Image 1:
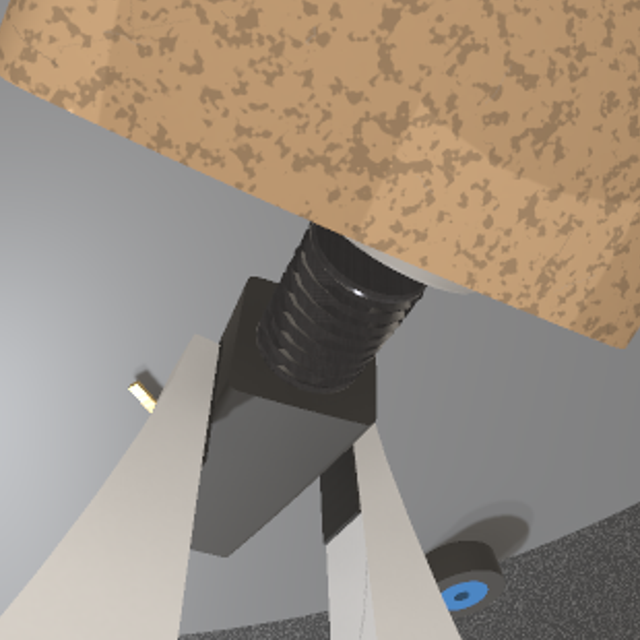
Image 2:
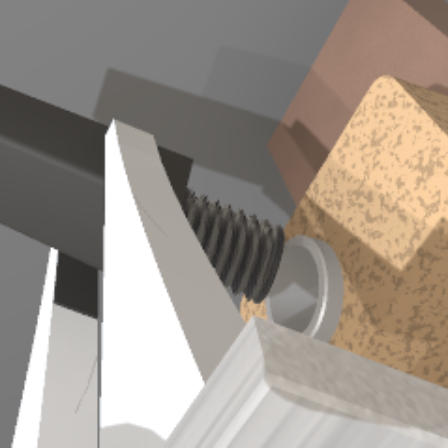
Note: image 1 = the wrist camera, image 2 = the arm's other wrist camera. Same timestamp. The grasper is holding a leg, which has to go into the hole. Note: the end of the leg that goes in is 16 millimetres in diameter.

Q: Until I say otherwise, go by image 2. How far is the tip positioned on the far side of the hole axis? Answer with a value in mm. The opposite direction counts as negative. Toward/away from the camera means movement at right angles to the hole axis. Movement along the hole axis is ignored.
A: 3.6

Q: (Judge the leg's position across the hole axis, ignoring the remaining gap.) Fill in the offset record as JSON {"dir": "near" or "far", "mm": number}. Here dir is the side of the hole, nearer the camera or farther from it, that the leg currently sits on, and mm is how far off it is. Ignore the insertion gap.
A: {"dir": "far", "mm": 3.6}

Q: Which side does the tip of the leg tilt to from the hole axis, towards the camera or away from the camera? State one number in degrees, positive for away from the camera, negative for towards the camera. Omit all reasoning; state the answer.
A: -18.6

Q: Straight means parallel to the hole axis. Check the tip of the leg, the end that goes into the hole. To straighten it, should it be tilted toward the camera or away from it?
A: Away from it

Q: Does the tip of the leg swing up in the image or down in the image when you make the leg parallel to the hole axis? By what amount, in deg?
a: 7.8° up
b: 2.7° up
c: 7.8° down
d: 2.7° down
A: a

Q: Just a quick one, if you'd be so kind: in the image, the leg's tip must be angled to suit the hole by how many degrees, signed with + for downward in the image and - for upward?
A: -7.8°

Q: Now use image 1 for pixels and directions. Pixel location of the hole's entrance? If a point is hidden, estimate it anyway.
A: (399, 240)

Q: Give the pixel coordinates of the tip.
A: (374, 247)

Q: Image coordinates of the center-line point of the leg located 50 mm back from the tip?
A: (244, 441)

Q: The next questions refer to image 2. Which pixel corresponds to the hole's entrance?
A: (293, 290)

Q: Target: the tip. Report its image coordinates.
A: (270, 265)

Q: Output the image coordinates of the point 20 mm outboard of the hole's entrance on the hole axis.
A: (197, 264)

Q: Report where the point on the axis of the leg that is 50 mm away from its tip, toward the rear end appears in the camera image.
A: (36, 165)

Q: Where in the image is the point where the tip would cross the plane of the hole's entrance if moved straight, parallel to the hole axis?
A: (285, 269)

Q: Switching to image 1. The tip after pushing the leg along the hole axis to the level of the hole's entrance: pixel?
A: (388, 222)

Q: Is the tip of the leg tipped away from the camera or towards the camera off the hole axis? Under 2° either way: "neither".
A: towards
